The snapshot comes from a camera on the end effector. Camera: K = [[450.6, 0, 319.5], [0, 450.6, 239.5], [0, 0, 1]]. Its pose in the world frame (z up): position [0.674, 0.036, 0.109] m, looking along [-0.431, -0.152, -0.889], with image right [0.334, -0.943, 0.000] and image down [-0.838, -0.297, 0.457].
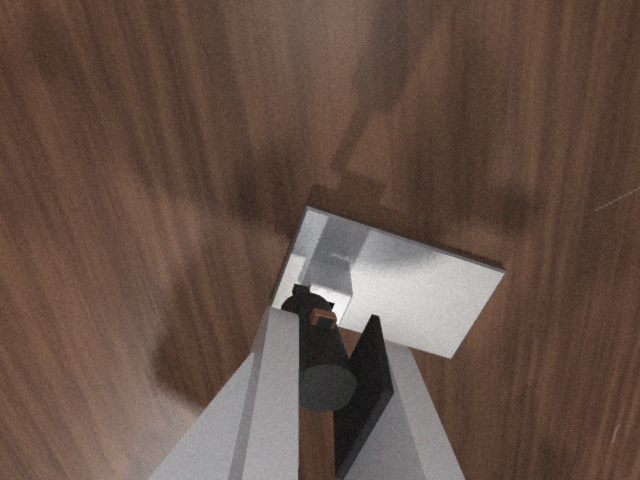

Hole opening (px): (325, 305)
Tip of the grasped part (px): (300, 288)
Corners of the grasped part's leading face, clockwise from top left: (294, 283), (308, 286), (306, 294), (291, 290)
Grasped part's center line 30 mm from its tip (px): (320, 370)
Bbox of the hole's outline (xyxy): [315, 298, 335, 311]
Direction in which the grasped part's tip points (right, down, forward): [-0.16, -0.38, 0.91]
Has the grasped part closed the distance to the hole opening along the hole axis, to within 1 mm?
Yes
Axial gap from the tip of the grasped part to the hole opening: 0 mm
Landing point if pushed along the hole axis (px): (300, 287)
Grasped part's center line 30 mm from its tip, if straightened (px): (293, 382)
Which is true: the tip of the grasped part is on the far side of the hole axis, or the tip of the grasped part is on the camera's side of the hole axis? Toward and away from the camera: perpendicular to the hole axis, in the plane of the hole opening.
Camera's side
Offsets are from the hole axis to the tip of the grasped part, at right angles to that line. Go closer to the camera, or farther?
Farther.
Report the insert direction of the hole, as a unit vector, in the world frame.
[0.00, 0.00, -1.00]
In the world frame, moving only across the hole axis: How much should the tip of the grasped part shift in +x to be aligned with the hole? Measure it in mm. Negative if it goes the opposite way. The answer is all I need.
-3
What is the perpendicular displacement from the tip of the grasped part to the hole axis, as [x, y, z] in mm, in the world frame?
[-2.8, -7.3, 0.0]
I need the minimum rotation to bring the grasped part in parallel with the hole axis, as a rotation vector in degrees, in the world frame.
[-7, -7, 0]
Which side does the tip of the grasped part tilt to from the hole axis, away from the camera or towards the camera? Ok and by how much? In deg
Away, 5°
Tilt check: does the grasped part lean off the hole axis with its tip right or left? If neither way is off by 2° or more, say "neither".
Left
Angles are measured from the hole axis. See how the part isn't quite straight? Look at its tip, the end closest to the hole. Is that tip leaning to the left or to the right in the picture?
Left
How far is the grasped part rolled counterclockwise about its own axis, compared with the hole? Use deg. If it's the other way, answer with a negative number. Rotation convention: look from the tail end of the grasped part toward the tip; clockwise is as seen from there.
0
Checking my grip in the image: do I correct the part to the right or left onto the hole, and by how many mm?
Right, 6 mm
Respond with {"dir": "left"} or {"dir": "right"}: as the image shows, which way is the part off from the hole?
{"dir": "left"}
